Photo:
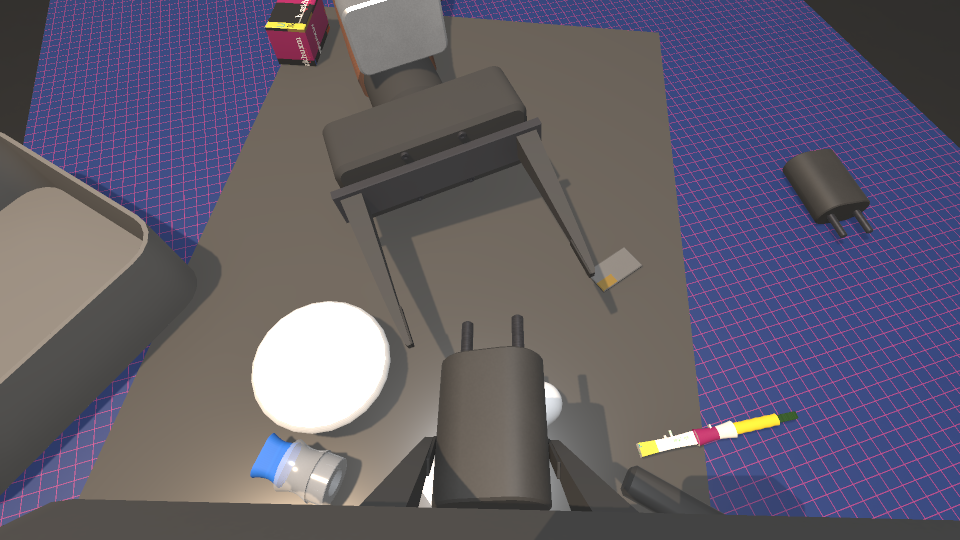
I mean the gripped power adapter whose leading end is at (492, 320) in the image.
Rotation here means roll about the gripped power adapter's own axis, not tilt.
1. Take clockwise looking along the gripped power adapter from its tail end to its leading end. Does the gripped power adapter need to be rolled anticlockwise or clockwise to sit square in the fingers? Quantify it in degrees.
Clockwise, 17 degrees

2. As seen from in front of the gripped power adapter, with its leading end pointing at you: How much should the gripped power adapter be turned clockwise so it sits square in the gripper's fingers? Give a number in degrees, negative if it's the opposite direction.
-17

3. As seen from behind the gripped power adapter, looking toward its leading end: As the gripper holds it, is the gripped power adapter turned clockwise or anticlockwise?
Anticlockwise
